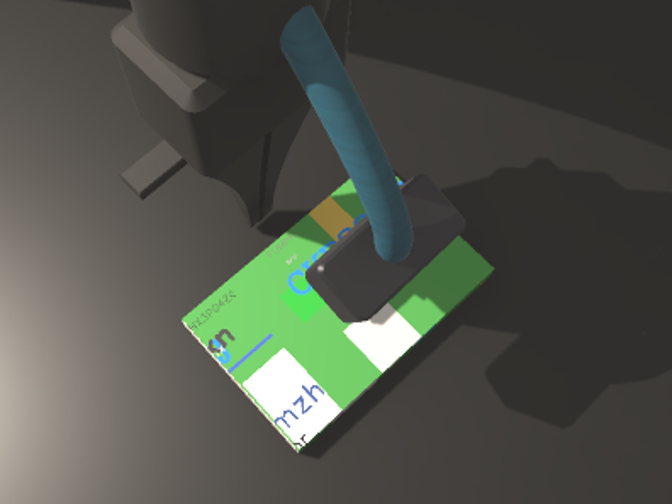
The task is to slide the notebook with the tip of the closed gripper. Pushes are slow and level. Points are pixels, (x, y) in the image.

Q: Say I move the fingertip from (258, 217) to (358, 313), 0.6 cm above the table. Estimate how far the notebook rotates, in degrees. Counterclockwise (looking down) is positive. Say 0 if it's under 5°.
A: 0
